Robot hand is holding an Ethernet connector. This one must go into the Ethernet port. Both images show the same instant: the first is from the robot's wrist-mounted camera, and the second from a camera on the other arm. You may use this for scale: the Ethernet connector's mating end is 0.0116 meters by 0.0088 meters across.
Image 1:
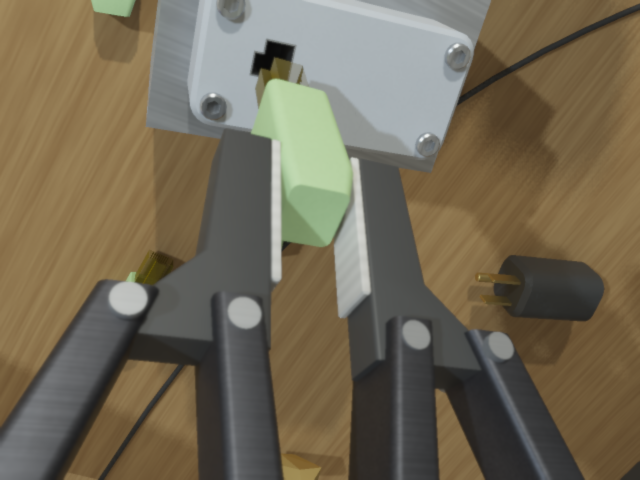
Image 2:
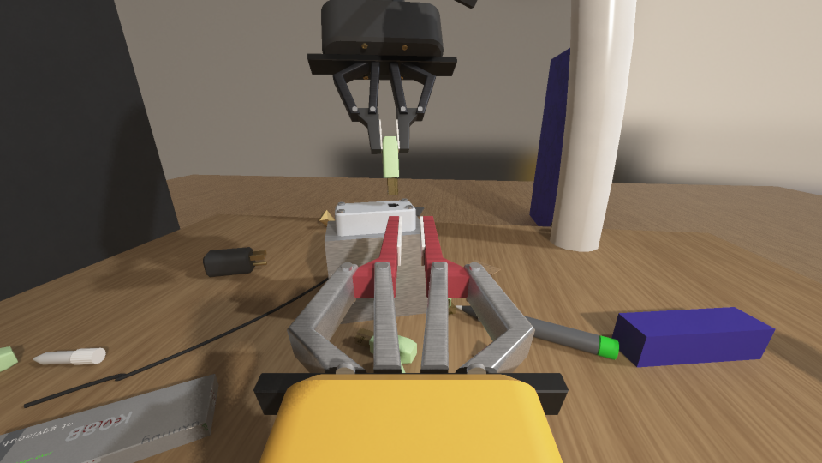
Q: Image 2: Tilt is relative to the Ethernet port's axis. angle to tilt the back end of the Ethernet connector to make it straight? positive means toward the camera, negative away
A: +12°
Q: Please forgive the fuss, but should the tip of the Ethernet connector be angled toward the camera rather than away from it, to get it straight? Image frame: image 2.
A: No
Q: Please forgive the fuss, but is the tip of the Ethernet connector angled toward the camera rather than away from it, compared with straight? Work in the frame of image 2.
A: Yes
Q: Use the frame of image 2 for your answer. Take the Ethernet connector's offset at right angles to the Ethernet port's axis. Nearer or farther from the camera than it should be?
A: farther
